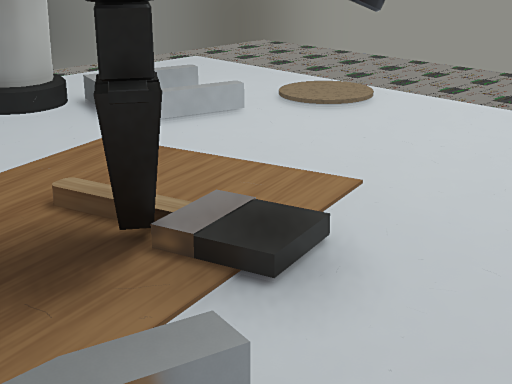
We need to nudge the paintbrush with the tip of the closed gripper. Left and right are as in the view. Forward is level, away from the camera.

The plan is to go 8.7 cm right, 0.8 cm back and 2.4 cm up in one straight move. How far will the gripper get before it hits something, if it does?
About 0.3 cm
